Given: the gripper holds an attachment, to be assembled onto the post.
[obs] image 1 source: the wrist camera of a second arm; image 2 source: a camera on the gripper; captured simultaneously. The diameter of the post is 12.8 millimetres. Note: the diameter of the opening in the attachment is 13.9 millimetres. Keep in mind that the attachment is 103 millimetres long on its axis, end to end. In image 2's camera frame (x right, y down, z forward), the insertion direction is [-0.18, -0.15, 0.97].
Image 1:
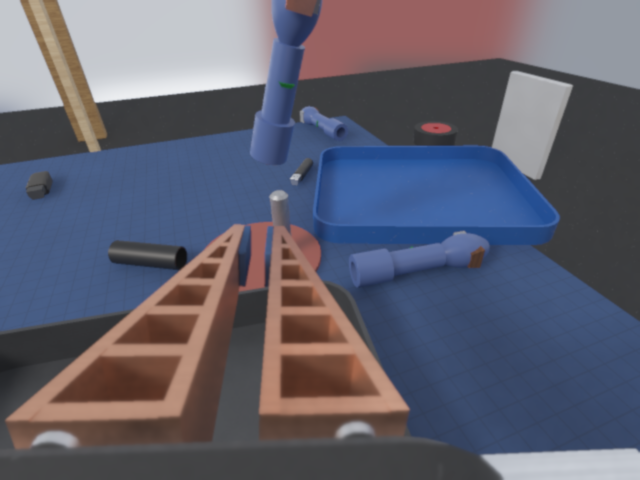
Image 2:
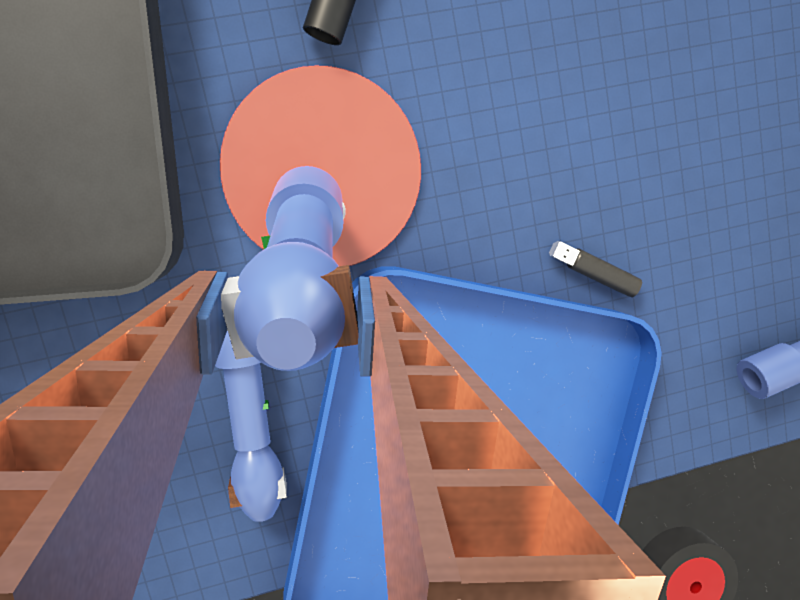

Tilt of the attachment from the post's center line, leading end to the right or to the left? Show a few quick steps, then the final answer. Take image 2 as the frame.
Leading end at [308, 200]
50 mm back along its center line: [300, 249]
If it were straight, that would be at [314, 198]
The difference has a component of 14.4 px to the left
At about 3.84 px/mm, that's 14.4 / 3.84 = 3.8 mm
Its rear end leans asin(3.8 / 50) = 4° that way, so its leading end points to the right
=> right

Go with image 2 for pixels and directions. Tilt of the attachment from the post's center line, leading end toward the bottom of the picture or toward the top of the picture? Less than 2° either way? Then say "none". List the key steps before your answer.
Leading end at [308, 200]
50 mm back along its center line: [300, 249]
If it were straight, that would be at [314, 198]
The difference has a component of 51.2 px toward the bottom of the picture
At about 3.83 px/mm, that's 51.2 / 3.83 = 13.4 mm
Its rear end leans asin(13.4 / 50) = 16° that way, so its leading end points toward the top of the picture
=> up

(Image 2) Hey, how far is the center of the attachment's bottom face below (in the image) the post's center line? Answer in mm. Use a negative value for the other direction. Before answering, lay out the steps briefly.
Leading end at [308, 200], post at [329, 211]
Gap along the axis ≈ 31.7 mm
Pushed straight on, it lands at [305, 201]
Its miss has a component of 10.2 px toward the top of the picture
Scale that way ≈ 2.58 px/mm
Offset = 10.2 / 2.58 = 4.0 mm
=> -4.0
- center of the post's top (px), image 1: [278, 193]
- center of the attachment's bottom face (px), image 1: [268, 156]
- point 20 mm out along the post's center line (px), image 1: [275, 166]
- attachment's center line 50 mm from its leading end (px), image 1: [283, 74]
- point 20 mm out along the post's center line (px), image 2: [333, 211]
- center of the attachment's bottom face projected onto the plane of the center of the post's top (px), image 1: [273, 200]
